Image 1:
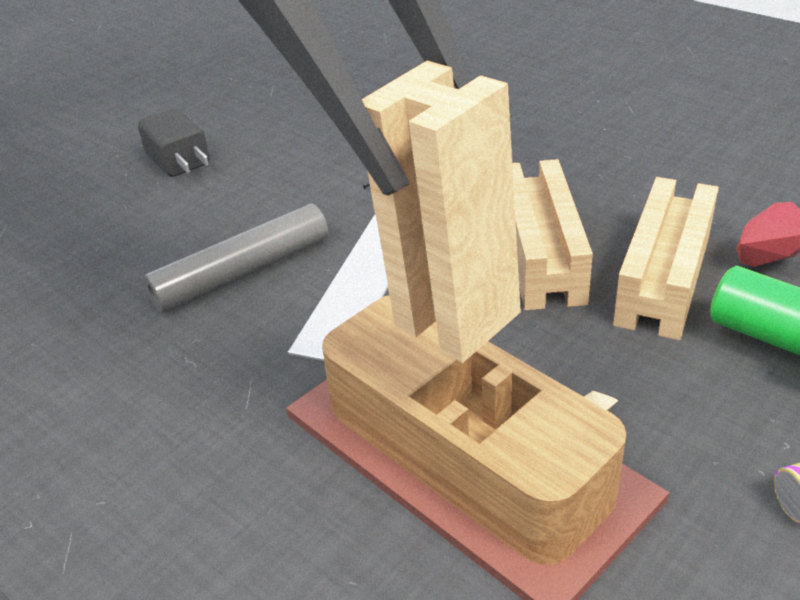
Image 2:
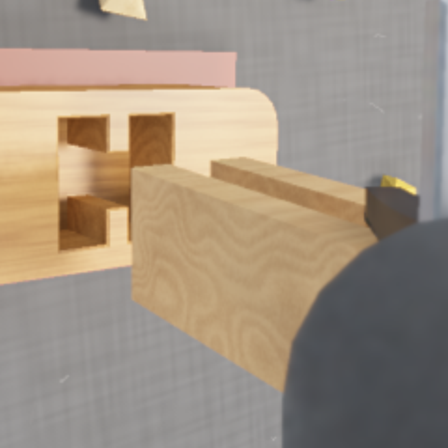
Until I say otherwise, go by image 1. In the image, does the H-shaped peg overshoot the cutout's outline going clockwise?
No.
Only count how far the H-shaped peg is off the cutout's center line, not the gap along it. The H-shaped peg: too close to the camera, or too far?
Too close
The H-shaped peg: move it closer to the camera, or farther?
Farther
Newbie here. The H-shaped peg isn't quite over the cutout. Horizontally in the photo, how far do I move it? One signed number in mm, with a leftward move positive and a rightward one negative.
-5.9 mm
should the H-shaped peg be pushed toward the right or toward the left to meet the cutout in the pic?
toward the right
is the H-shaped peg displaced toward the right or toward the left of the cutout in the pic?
toward the left
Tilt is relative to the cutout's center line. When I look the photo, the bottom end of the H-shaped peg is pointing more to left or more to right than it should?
right
